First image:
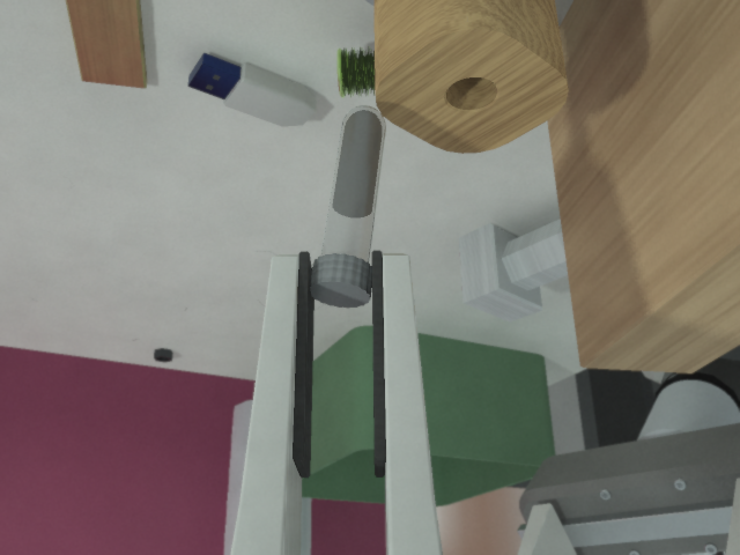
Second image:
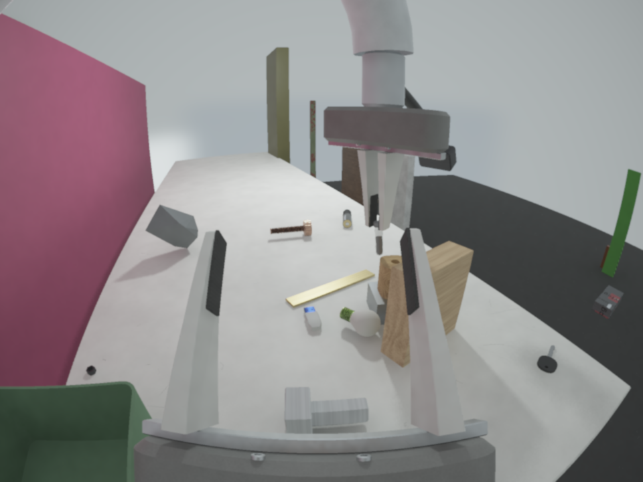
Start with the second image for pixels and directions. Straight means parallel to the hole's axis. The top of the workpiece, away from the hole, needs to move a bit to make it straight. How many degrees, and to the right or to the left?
6° to the right
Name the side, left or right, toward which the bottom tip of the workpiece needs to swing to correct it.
left
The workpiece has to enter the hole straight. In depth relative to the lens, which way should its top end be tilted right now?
Toward the lens
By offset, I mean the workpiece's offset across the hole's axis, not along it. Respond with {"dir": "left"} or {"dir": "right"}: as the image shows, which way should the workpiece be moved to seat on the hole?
{"dir": "right"}
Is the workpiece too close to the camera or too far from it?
Too far
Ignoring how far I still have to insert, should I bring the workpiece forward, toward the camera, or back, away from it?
I should bring it forward.
